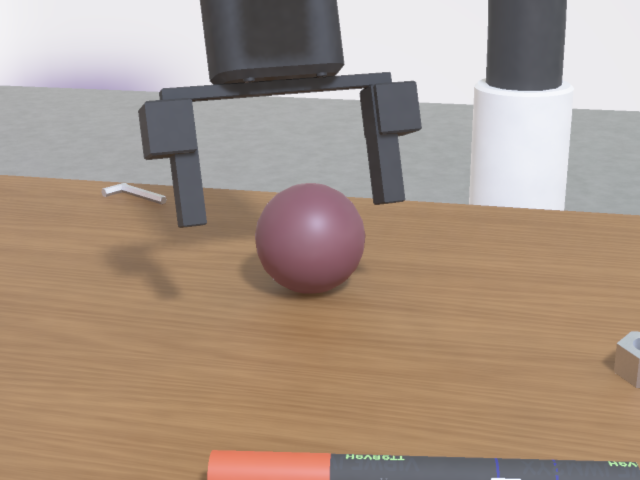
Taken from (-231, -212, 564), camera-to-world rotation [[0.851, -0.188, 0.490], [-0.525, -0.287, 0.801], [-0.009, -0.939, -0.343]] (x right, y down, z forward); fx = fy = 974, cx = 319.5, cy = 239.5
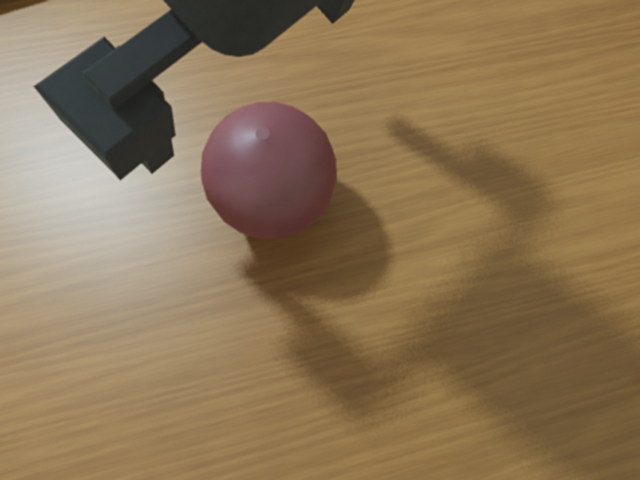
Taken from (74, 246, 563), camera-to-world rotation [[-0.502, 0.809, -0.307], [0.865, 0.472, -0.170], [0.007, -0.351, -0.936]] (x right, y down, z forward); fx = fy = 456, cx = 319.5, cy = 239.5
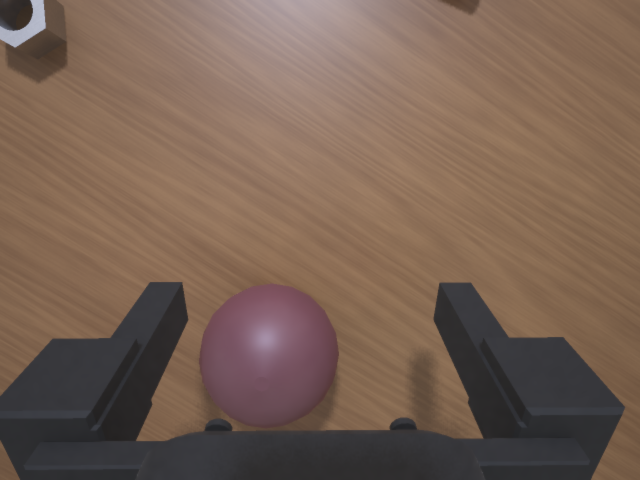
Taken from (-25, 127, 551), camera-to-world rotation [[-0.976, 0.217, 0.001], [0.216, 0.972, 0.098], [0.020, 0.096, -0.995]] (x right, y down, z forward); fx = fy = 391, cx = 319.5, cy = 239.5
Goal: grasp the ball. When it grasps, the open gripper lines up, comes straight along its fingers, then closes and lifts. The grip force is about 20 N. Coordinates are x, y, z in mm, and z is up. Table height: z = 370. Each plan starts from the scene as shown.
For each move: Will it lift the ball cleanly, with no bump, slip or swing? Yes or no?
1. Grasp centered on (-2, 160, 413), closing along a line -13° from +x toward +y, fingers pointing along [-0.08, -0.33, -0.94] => No
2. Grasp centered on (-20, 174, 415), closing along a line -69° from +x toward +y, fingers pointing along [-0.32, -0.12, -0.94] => No
